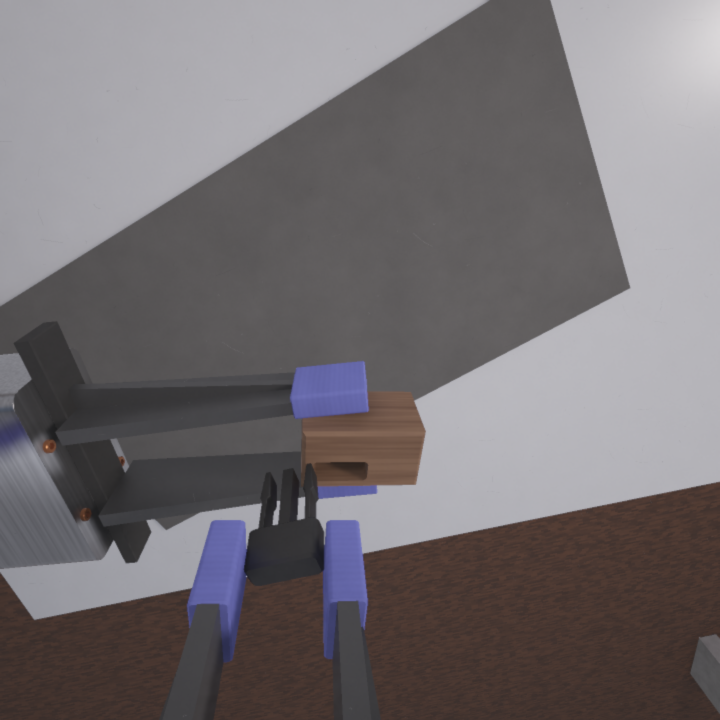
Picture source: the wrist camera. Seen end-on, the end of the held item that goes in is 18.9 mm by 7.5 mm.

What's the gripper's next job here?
Tilt the held item's back end 2.0° to the right and 4.0° toward the viewer, pivoting on its leading end. Roll it 18.2° clockwise, as seen from its back end. Shift the held item 17.7 mm to the right. Then guide it straight in.

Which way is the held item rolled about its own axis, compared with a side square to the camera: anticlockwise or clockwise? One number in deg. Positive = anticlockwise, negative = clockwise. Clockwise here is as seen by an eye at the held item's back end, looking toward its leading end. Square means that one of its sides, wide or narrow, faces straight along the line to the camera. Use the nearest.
20.6

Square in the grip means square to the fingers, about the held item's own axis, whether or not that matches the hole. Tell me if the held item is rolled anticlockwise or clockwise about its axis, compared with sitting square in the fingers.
Anticlockwise

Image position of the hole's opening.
x=340, y=471

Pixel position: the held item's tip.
x=291, y=475

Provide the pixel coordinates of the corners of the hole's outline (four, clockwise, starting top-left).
x=312, y=462, x=368, y=461, x=366, y=480, x=312, y=481

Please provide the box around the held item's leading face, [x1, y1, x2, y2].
[265, 462, 317, 486]

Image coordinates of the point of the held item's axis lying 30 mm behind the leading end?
x=286, y=548

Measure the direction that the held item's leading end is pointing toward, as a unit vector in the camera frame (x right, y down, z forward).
[-0.07, -0.54, 0.84]

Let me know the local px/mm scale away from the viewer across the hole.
2.1

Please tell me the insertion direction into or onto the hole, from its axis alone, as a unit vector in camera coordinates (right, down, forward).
[-0.11, -0.47, 0.87]

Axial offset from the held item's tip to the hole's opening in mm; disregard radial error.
0.8 mm

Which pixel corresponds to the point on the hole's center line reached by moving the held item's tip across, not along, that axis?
x=340, y=473

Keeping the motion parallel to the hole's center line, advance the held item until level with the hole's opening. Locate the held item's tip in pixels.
x=291, y=473

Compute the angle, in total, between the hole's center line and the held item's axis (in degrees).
4.5°
